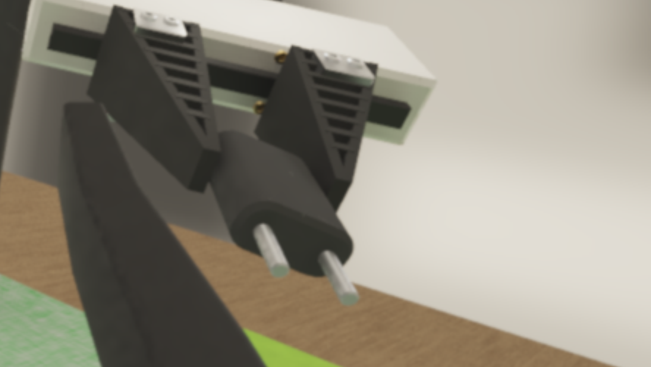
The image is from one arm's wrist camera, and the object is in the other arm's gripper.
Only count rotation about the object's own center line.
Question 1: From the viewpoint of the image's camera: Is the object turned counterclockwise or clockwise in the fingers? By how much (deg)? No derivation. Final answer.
Clockwise, 12 deg

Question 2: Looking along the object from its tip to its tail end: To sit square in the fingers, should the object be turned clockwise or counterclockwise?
Counterclockwise
